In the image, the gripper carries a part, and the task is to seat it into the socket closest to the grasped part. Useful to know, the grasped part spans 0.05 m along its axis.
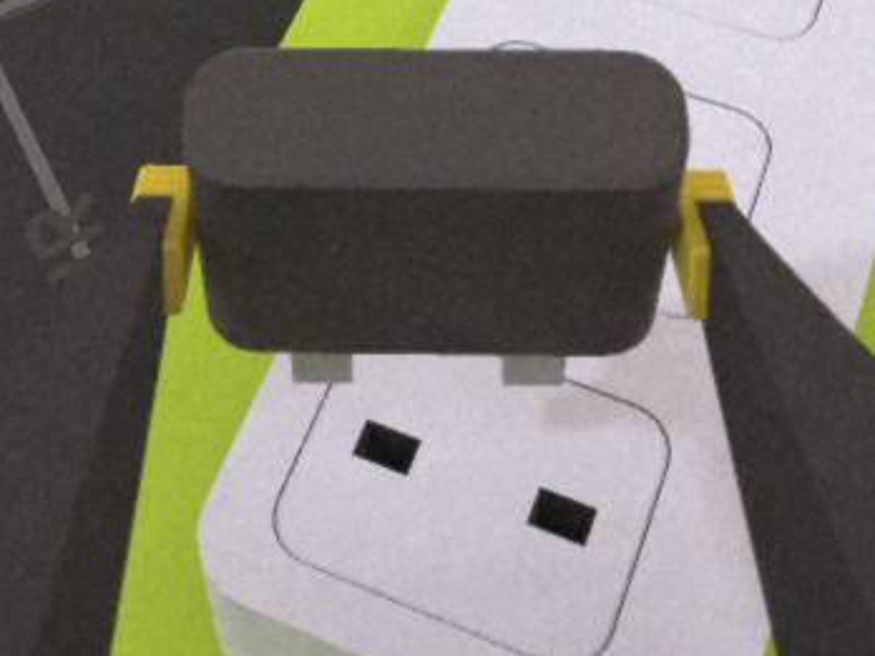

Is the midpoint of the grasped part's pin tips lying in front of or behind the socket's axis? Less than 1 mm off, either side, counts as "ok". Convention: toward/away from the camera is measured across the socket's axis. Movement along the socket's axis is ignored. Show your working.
Tip at [427, 368], socket at [473, 481]
Gap along the axis ≈ 31.5 mm
Pushed straight in, it lands at [428, 495]
Its miss has a component of 15.0 px toward the viewer
Scale that way ≈ 8.26 px/mm
Offset = 15.0 / 8.26 = 1.8 mm
Final answer: in front

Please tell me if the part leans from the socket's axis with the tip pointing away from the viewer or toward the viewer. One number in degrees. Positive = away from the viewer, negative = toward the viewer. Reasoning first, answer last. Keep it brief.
If it were straight, the part would be seen about 27° from end-on
It's seen about 26° from end-on
Its upper end leans 27 - 26 = 1° toward the viewer, so its tip points away from the viewer
Final answer: 1

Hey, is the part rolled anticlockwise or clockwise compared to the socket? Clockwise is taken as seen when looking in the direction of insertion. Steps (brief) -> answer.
Across its tip, its midline runs from [293, 367] to [561, 370]
Matched to the socket, that would run from [305, 320] to [554, 418]
So it's rolled about 22° anticlockwise
Final answer: anticlockwise

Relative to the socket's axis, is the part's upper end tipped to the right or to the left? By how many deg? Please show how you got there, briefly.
Tip at [427, 368]
30 mm back along its center line: [431, 225]
If it were straight, that would be at [425, 219]
The difference has a component of 6.0 px to the right
At about 10.56 px/mm, that's 6.0 / 10.56 = 0.6 mm
Its upper end leans asin(0.6 / 30) = 1° that way, so its tip points to the left
Final answer: right, 1°

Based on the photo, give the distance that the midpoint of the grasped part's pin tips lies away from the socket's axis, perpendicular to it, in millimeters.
5.5 mm
